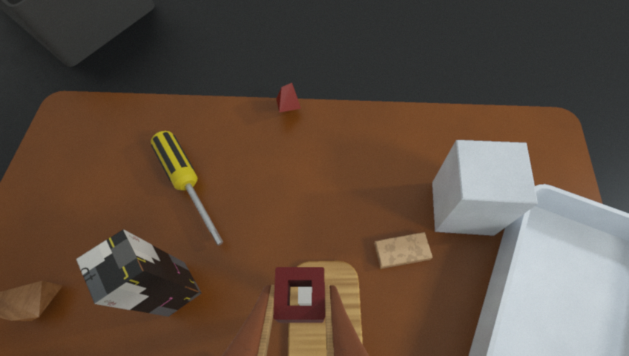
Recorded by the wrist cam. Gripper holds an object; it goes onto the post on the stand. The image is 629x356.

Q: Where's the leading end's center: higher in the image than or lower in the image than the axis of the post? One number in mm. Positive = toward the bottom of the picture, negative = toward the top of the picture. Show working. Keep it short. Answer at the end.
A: Leading end at (301, 298), post at (306, 294)
Gap along the axis ≈ 17.9 mm
Pushed straight on, it lands at (305, 303)
Its miss has a component of 8.8 px toward the bottom of the picture
Scale that way ≈ 2.38 px/mm
Offset = 8.8 / 2.38 = 3.7 mm
Answer: 3.7
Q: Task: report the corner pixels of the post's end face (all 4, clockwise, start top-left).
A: (298, 286), (314, 285), (314, 303), (298, 303)
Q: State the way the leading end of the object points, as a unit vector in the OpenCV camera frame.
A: [0.00, 0.44, 0.90]
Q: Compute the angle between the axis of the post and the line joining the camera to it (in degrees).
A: 9°
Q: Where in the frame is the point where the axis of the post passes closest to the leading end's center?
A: (302, 288)
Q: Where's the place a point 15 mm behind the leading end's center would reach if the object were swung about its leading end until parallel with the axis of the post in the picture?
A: (296, 293)
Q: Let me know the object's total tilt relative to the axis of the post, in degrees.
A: 4°
